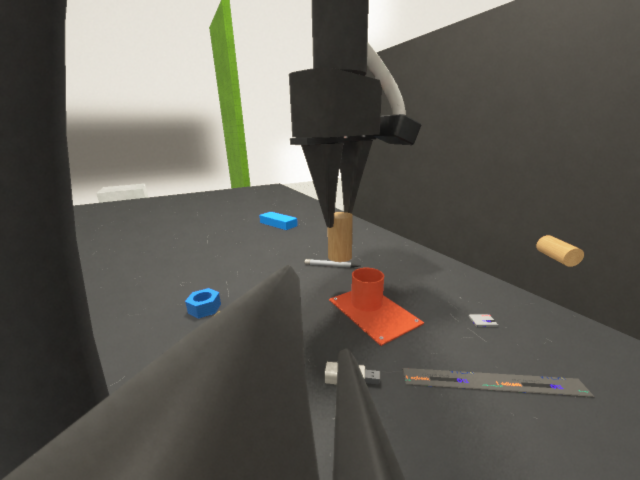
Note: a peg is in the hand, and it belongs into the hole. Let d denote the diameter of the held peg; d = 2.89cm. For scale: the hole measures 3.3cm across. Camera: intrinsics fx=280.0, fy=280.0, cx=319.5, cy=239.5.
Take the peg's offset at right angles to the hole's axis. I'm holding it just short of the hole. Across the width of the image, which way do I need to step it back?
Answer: To the right.

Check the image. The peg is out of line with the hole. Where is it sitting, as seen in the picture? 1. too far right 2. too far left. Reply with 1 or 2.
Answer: 2

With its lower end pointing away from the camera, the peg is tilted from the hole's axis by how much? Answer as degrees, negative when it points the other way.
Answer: -2

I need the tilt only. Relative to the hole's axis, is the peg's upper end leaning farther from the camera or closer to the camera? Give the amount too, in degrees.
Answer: 2° farther

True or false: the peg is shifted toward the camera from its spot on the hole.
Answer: False

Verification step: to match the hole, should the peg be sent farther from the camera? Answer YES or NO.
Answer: NO

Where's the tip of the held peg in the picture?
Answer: (340, 257)

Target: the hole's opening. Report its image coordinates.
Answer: (368, 274)

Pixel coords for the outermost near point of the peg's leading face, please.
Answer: (339, 262)

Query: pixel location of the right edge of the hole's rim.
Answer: (382, 275)

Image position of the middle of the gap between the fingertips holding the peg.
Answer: (339, 223)

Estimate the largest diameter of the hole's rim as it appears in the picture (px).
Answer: 29

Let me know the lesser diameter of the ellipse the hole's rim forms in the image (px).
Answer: 14

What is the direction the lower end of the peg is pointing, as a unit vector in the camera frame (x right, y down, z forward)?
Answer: [0.02, 0.94, 0.34]

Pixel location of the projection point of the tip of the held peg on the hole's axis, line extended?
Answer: (368, 266)

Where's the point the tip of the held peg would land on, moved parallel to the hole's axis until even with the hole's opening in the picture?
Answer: (339, 265)

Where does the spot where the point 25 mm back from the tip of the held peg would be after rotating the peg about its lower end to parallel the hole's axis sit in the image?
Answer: (340, 238)
